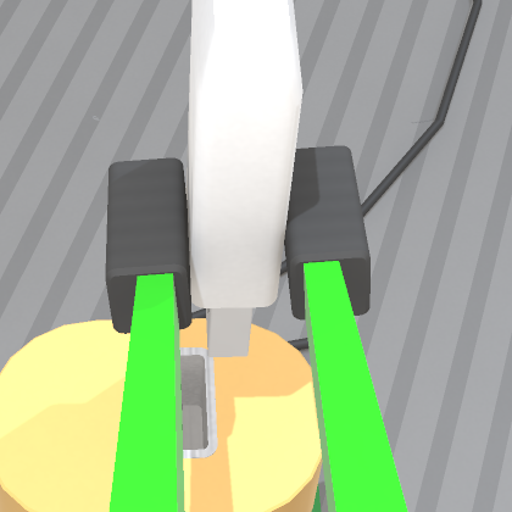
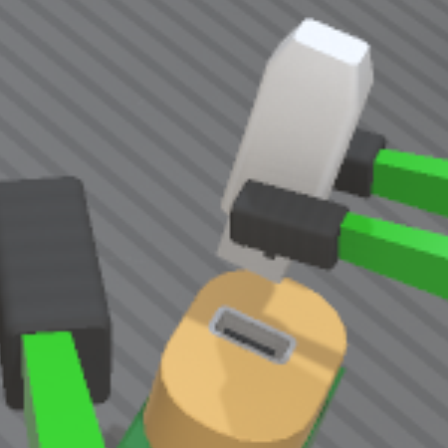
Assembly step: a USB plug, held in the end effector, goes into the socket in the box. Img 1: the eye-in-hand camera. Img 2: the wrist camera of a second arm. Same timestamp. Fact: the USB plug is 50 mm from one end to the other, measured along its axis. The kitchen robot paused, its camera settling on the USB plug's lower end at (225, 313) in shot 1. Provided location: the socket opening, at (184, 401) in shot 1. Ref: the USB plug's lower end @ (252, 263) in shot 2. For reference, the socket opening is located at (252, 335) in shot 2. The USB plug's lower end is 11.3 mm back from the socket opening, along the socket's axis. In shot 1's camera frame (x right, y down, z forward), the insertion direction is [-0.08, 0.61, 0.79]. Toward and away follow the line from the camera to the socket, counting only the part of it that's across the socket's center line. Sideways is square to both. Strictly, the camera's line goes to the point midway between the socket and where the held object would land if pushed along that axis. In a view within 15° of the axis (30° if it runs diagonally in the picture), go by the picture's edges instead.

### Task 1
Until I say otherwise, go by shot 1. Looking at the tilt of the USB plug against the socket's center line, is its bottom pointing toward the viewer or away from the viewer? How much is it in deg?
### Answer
0.0°

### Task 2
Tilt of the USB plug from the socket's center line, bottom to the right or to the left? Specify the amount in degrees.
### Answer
0.0°

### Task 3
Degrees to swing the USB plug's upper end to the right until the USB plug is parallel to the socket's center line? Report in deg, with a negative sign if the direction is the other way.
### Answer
0.0

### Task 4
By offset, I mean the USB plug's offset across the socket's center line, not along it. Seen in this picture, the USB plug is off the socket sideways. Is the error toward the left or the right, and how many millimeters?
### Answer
Toward the right, 4 mm

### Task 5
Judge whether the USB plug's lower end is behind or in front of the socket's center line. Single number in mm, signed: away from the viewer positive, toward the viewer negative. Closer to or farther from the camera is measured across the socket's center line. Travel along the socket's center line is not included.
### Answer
5
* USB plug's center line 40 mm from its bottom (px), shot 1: (244, 71)
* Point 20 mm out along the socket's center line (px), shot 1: (187, 306)
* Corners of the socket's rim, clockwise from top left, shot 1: (160, 355), (204, 354), (208, 449), (162, 450)
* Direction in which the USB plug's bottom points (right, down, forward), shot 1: [-0.08, 0.61, 0.79]
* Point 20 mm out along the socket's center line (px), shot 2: (281, 256)
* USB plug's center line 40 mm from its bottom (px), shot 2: (314, 89)
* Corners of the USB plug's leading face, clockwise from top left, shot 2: (225, 240), (288, 269), (279, 286), (215, 256)
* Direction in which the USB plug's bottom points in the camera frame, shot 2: [-0.13, 0.67, 0.73]
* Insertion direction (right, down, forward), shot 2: [-0.13, 0.67, 0.73]
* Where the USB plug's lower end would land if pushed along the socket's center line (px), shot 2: (236, 306)
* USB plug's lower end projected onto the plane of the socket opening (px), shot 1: (221, 365)

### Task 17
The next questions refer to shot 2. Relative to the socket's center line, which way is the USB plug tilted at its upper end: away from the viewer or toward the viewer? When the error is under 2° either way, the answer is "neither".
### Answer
neither
